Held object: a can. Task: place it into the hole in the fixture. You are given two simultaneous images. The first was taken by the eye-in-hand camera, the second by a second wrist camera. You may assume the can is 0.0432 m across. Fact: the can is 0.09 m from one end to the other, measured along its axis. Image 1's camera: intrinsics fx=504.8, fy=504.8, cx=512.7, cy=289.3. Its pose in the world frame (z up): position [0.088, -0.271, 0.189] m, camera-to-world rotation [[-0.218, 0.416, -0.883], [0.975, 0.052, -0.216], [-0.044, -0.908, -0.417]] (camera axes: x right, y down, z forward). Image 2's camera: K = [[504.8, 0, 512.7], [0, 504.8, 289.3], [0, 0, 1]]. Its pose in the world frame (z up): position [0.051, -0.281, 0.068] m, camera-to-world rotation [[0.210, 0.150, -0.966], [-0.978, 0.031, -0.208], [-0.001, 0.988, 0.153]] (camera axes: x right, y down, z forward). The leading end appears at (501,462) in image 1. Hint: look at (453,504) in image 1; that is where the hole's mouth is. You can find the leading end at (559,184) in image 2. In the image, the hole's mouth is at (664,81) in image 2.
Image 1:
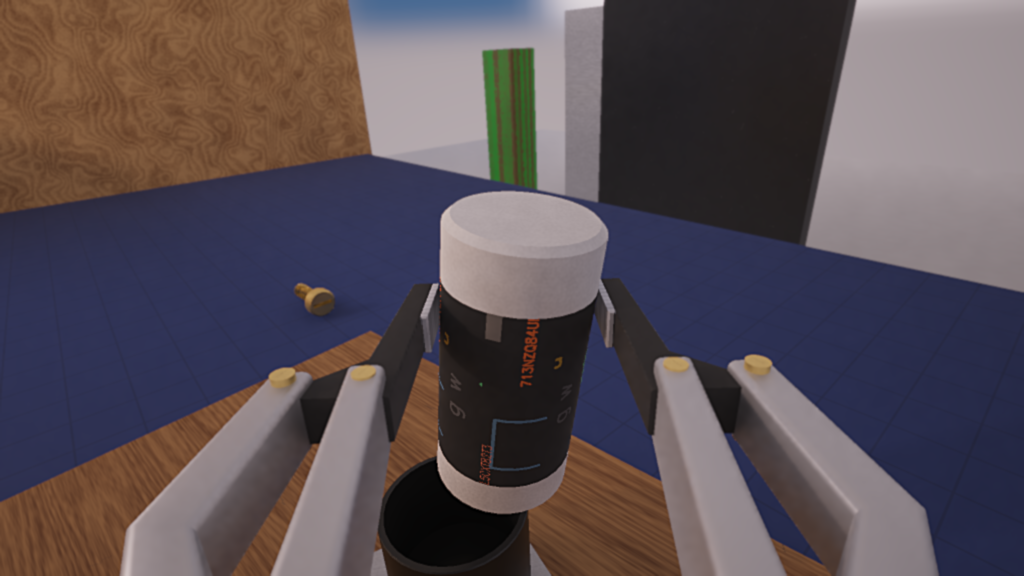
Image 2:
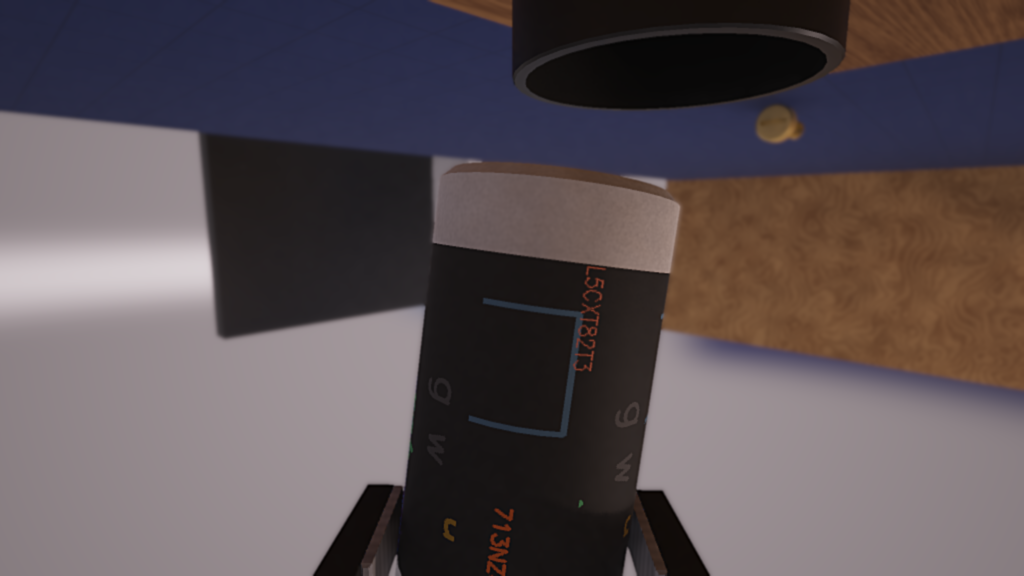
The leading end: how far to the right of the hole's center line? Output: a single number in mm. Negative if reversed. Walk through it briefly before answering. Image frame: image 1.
Leading end at (501,462), hole at (453,504)
Gap along the axis ≈ 17.6 mm
Pushed straight in, it lands at (503,500)
Its miss has a component of 50.9 px to the right
Scale that way ≈ 2.82 px/mm
Offset = 50.9 / 2.82 = 18.0 mm
=> 18.0

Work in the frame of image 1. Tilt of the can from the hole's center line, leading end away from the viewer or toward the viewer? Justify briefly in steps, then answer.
If it were straight, the can would be seen about 47° from end-on
It's seen about 43° from end-on
Its tail end leans 47 - 43 = 4° toward the viewer, so its leading end points away from the viewer
=> Away
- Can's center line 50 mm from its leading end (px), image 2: (523,446)
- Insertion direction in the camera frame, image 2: [0.00, -0.99, -0.15]
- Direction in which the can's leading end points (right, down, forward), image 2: [0.13, -0.99, -0.09]
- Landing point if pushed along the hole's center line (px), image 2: (560,83)

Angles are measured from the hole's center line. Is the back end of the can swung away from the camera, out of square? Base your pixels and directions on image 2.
No

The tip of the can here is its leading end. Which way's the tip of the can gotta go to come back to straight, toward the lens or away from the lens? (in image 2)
Toward
